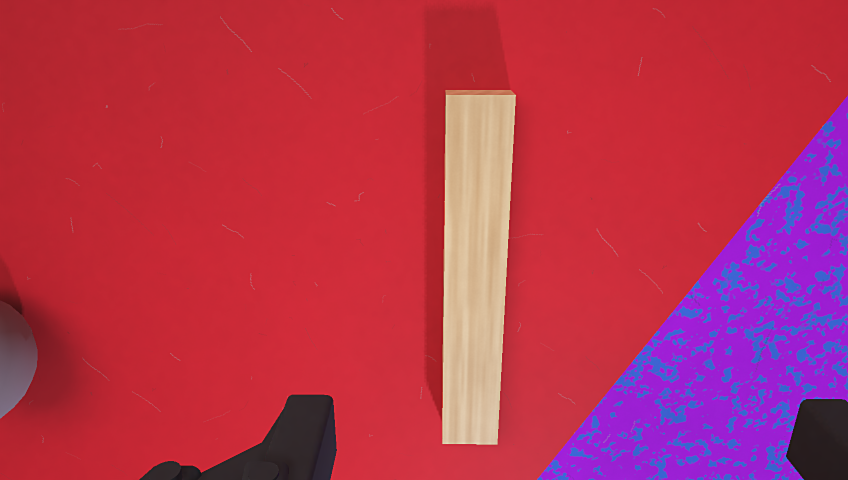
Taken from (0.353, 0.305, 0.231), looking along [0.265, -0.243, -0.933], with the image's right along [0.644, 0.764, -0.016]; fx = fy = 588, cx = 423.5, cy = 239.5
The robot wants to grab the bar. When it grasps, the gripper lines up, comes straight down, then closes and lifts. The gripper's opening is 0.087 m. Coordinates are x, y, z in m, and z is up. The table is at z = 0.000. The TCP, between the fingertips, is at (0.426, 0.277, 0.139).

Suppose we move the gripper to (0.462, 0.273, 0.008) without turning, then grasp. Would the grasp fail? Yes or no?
No
